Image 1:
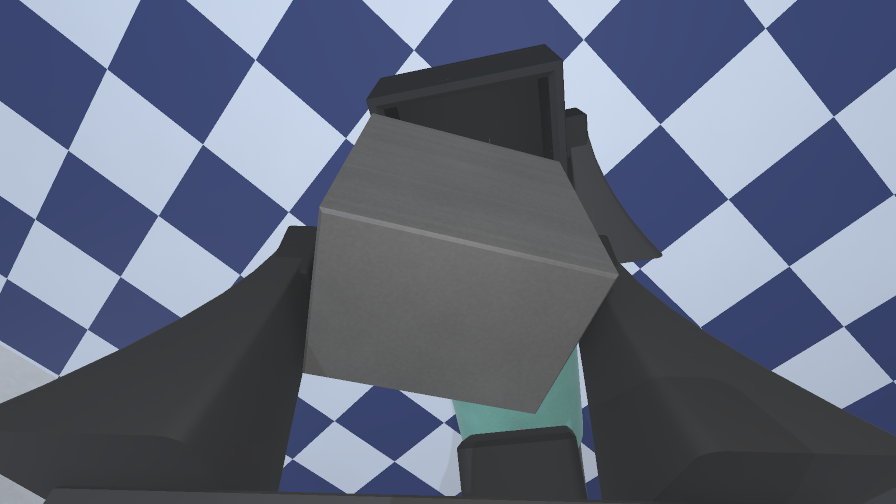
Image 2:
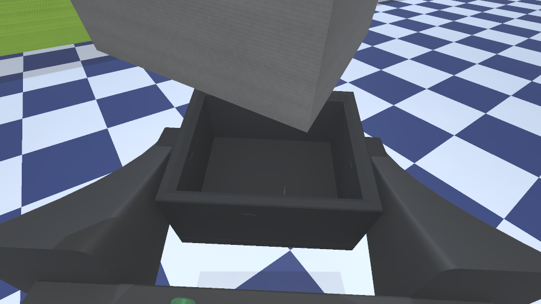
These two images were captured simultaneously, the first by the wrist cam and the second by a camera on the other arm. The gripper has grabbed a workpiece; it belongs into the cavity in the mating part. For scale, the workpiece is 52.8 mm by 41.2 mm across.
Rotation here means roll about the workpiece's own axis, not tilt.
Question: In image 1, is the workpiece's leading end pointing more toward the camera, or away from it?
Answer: away
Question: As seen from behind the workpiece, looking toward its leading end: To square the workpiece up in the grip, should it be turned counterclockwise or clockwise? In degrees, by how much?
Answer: 13 degrees counterclockwise
